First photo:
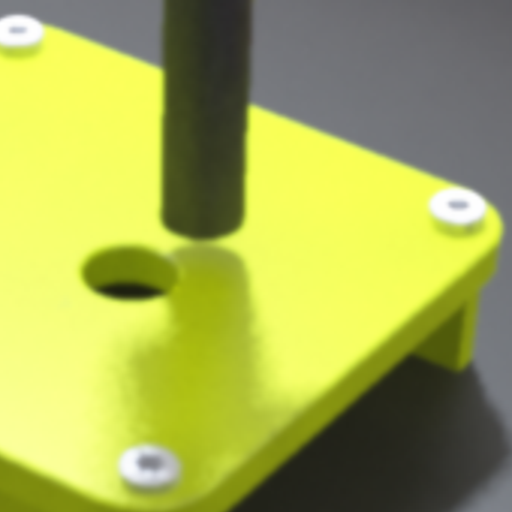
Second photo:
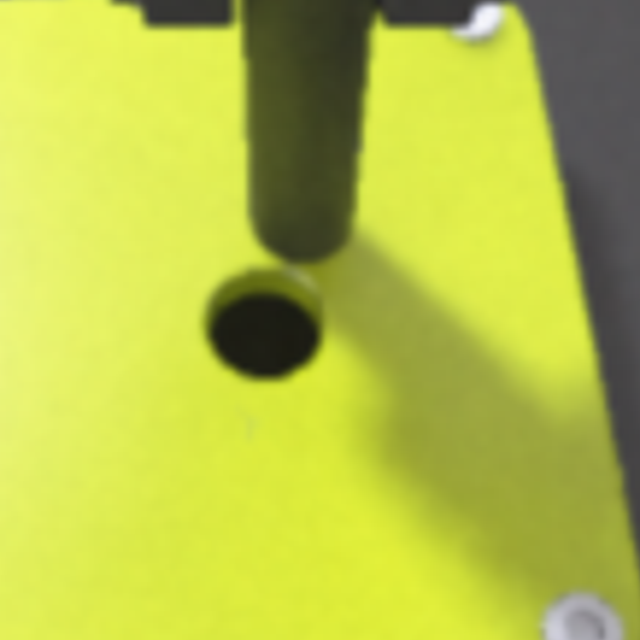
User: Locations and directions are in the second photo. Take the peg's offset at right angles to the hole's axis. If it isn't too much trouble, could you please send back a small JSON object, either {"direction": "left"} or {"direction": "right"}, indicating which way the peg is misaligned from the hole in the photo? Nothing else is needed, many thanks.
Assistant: {"direction": "right"}
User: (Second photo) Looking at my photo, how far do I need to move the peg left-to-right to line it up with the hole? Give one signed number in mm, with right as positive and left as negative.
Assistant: -2.1 mm
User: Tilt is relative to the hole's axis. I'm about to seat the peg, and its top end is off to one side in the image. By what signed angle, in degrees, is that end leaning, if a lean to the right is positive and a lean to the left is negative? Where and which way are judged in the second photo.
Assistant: -2°
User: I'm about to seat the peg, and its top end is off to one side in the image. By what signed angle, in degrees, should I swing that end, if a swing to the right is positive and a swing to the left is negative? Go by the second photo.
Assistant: 2°
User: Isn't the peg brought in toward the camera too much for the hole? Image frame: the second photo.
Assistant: No
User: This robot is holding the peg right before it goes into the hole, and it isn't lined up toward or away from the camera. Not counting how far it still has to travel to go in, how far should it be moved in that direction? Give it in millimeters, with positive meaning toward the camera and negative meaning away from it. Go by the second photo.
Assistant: +8.0 mm
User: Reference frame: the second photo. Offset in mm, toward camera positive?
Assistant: -8.0 mm
